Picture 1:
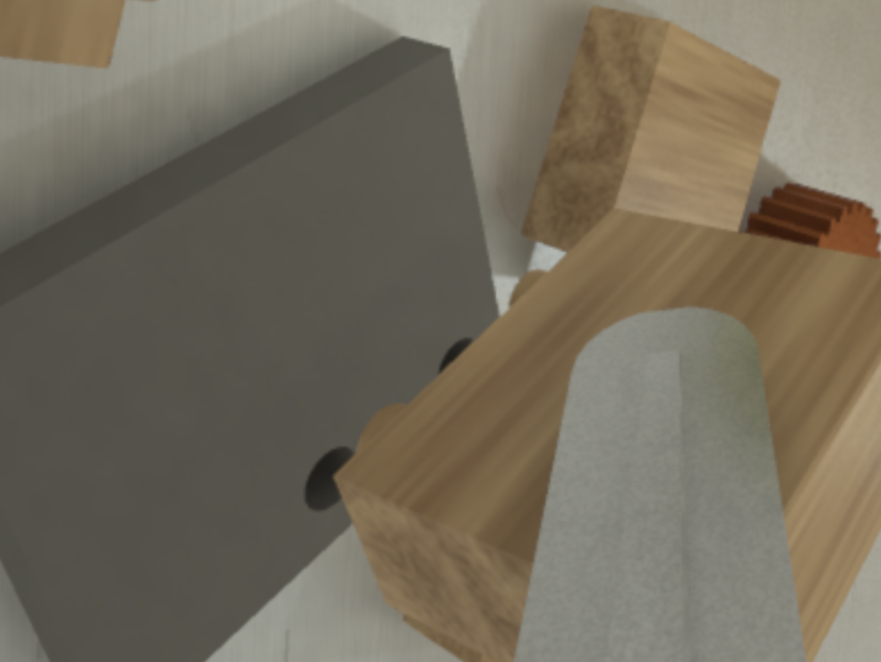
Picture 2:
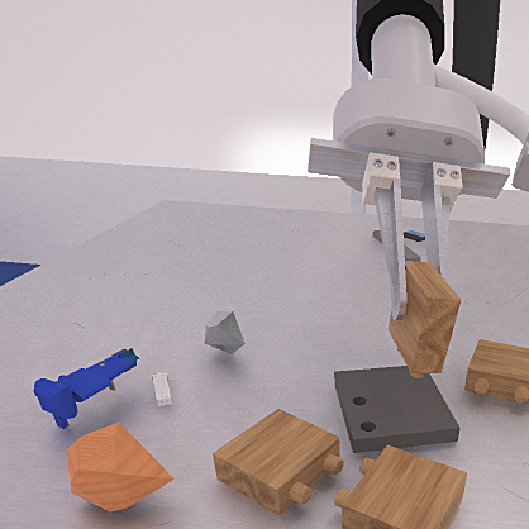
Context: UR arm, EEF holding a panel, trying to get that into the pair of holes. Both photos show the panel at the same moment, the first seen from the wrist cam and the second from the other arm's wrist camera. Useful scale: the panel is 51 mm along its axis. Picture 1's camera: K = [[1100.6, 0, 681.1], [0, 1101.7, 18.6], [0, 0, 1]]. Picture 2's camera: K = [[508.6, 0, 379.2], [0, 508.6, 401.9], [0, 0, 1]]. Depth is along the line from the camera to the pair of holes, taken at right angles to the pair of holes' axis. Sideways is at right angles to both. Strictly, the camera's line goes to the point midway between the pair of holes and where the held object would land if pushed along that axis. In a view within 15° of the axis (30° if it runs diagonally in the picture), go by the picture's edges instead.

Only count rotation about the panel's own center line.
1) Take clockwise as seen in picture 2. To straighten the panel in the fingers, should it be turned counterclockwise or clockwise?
clockwise
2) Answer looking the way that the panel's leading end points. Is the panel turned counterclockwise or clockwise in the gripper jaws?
counterclockwise
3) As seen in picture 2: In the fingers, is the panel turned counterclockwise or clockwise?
counterclockwise
